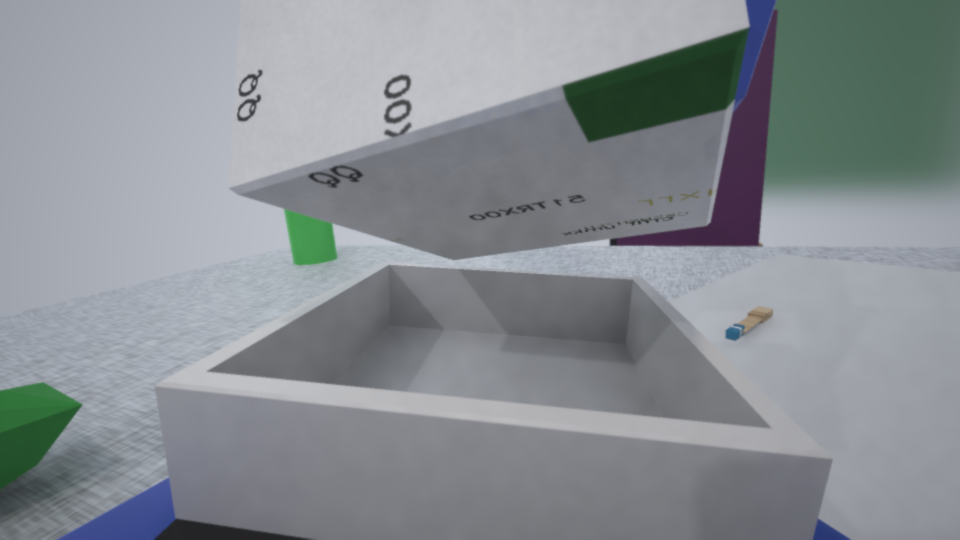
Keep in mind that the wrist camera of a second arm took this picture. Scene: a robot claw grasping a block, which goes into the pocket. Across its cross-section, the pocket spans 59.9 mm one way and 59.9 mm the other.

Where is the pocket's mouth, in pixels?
(493, 309)
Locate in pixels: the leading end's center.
(516, 213)
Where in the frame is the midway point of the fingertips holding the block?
(500, 107)
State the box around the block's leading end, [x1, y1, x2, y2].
[237, 48, 736, 260]
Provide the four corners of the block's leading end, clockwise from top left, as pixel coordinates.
(237, 194), (736, 48), (706, 225), (453, 260)
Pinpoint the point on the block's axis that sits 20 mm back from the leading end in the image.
(510, 98)
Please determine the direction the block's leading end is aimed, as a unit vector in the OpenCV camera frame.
[0.04, 0.99, -0.17]
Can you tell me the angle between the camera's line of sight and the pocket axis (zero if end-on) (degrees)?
72
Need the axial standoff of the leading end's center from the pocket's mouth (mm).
17.1
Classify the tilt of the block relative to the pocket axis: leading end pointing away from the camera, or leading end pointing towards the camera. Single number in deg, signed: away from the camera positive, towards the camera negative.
-22
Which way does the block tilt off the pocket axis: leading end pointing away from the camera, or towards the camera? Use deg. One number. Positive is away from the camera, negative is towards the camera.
-22
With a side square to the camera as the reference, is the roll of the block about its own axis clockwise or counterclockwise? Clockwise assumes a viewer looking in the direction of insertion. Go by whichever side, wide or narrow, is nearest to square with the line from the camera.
clockwise
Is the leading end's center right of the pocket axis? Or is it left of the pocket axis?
right
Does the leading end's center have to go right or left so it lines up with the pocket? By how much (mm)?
3.0 mm left
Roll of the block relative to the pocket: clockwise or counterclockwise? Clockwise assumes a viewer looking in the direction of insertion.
clockwise
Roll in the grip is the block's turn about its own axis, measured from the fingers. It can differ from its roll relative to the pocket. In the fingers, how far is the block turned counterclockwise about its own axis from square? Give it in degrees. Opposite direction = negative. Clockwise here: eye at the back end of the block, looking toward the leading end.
-20
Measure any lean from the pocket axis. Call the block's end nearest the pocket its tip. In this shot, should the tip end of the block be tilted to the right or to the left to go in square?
It should be tilted to the left.
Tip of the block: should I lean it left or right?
Left.
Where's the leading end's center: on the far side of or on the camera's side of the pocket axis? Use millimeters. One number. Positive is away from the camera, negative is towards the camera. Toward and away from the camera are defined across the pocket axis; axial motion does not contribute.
-2.5
